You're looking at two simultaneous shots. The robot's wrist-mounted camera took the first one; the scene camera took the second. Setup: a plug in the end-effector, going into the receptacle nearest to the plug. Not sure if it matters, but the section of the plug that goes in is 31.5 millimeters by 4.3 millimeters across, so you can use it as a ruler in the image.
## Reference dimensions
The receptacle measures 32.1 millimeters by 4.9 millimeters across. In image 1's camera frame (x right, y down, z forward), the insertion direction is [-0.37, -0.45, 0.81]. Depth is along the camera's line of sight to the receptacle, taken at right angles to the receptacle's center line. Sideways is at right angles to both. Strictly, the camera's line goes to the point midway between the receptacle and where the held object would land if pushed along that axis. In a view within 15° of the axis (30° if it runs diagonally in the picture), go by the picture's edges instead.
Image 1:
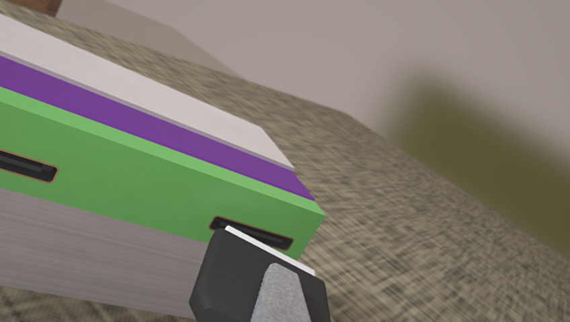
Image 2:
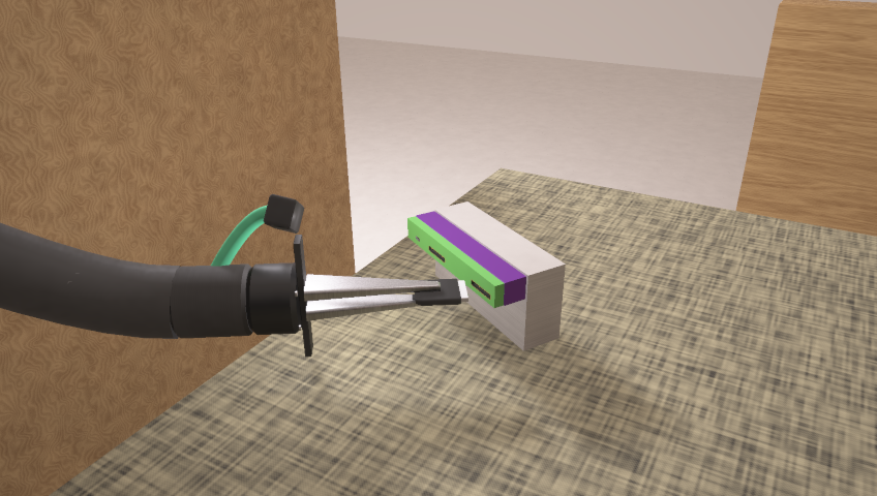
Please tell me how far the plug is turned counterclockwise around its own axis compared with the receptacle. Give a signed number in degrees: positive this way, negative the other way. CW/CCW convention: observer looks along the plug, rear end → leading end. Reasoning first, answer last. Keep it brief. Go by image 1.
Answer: Across its leading end, its midline runs from [224, 230] to [312, 276]
Matched to the receptacle, that would run from [224, 230] to [312, 276]
So it's rolled about 0°
=> 0

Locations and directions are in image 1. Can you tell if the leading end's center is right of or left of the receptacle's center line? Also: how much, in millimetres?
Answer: Right, 1.4 mm

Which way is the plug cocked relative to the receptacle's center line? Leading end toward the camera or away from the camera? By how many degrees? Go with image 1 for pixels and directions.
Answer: Away, 21°

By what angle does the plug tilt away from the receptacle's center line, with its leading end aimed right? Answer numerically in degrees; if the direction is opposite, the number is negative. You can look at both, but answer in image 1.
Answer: 14

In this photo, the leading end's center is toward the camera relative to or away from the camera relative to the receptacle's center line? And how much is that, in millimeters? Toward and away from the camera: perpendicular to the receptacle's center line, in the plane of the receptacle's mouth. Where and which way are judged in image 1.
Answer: Toward, 2.3 mm

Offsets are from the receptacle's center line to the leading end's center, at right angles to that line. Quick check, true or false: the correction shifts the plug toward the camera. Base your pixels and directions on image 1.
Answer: False
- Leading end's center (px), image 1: [268, 253]
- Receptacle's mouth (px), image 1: [253, 234]
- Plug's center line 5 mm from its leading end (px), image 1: [268, 260]
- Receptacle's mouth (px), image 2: [480, 289]
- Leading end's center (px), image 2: [466, 290]
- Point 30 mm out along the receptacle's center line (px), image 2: [452, 298]
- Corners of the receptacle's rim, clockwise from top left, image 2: [471, 279], [490, 295], [490, 299], [471, 284]
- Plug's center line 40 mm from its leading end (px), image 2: [422, 292]
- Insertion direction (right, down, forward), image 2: [0.87, -0.23, 0.44]
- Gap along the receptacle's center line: 14.6 mm
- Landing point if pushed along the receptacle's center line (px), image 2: [480, 286]
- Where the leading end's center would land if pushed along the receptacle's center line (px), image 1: [254, 227]
